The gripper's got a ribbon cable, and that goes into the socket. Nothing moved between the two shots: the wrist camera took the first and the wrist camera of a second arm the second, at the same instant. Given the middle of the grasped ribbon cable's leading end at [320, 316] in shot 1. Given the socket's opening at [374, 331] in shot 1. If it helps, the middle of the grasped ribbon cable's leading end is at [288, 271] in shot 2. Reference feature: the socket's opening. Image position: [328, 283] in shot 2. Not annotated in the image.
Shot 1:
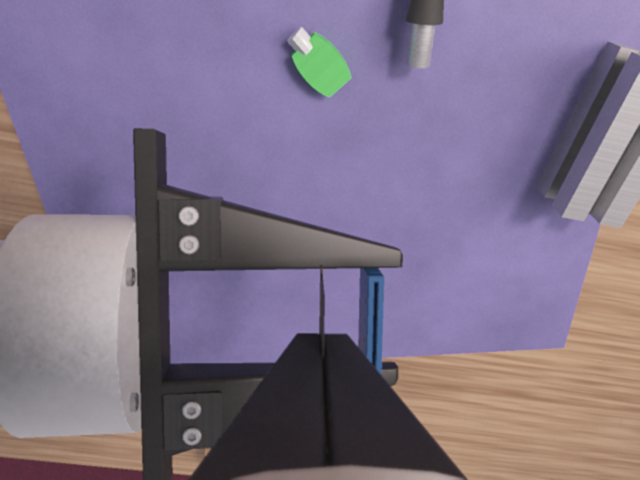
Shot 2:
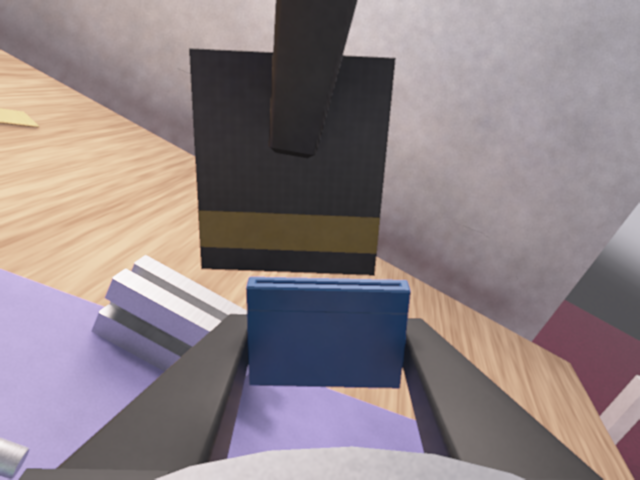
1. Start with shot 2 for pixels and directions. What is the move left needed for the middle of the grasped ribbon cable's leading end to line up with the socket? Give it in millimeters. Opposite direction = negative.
-7.1
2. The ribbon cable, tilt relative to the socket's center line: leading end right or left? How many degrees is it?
1° left
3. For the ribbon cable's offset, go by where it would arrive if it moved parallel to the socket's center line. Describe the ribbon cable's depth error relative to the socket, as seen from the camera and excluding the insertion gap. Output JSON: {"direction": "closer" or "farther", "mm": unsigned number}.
{"direction": "closer", "mm": 15.7}
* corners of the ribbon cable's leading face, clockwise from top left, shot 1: [319, 267], [322, 267], [320, 365], [318, 365]
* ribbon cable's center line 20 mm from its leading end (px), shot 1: [321, 342]
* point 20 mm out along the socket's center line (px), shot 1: [384, 355]
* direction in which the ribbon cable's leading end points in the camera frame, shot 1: [-0.02, -0.15, 0.99]
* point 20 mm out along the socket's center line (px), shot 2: [332, 185]
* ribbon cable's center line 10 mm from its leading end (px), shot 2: [289, 213]
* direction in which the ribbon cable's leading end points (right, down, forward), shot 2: [-0.04, 0.91, 0.41]
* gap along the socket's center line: 10.5 mm
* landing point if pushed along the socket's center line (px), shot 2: [288, 327]
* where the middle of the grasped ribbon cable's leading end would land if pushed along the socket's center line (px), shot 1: [319, 306]
